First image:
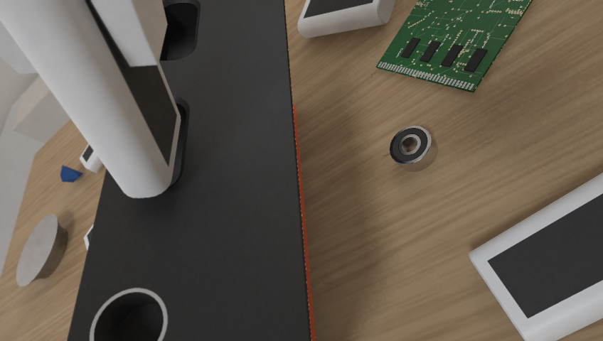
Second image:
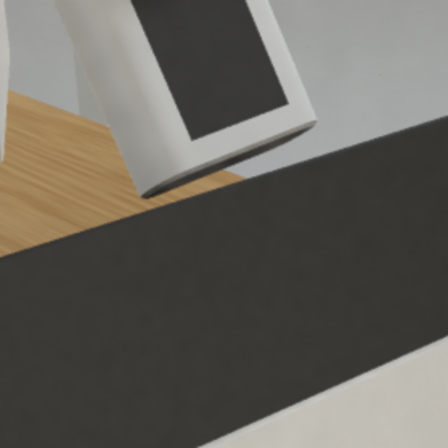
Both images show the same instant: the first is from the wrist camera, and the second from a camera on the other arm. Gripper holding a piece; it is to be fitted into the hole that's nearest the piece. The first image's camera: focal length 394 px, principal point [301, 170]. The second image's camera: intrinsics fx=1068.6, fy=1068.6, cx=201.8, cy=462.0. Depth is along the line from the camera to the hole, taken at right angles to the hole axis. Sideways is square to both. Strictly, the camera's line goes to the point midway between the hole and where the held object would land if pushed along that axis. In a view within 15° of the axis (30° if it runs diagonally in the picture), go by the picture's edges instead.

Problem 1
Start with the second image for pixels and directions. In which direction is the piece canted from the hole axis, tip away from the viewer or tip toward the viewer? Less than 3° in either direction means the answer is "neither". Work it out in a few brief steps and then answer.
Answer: Tip at [231, 161]
20 mm back along its center line: [188, 60]
If it were straight, that would be at [194, 58]
The difference has a component of 0.9 px toward the viewer
At about 1.23 px/mm, that's 0.9 / 1.23 = 0.7 mm
Its tail end leans asin(0.7 / 20) = 2° that way, so its tip points away from the viewer
Answer: neither
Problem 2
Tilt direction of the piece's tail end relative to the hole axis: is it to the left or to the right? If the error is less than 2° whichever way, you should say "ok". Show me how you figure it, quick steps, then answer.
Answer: Tip at [231, 161]
20 mm back along its center line: [188, 60]
If it were straight, that would be at [194, 58]
The difference has a component of 6.4 px to the left
At about 5.41 px/mm, that's 6.4 / 5.41 = 1.2 mm
Its tail end leans asin(1.2 / 20) = 3° that way, so its tip points to the right
Answer: left
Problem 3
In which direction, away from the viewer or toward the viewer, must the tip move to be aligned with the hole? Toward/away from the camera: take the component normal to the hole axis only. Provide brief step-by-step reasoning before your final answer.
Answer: The second image: tip at [231, 161], hole at [208, 202]
The first image: tip at [153, 151], hole at [157, 140]
Let g be the gap along the axis, d the offset away from the second image's camera, and s the offset to the right in the second image
s ≈ 6.6 mm
In the second image it looks 5.5 mm out along the axis: 1.0 g - 0.1 d = 5.5
In the first image it looks -2.6 mm out along the axis: 0.67 g - 0.66 d - 0.36 s = -2.6
Solving: g = 6.2 mm, d = 6.6 mm
Answer: toward
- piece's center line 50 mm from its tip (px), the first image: [85, 20]
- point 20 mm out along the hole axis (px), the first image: [137, 104]
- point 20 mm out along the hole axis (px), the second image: [169, 97]
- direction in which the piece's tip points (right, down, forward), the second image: [0.41, 0.90, 0.15]
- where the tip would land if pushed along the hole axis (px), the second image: [243, 193]
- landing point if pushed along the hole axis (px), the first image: [159, 160]
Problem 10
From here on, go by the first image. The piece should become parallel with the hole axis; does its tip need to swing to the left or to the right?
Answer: right
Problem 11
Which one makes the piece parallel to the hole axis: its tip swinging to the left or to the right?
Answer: right
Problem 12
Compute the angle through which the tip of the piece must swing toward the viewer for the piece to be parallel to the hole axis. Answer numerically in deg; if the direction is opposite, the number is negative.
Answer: -3
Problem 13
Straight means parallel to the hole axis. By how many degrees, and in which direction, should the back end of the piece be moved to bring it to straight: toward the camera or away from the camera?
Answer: 3°, toward the camera
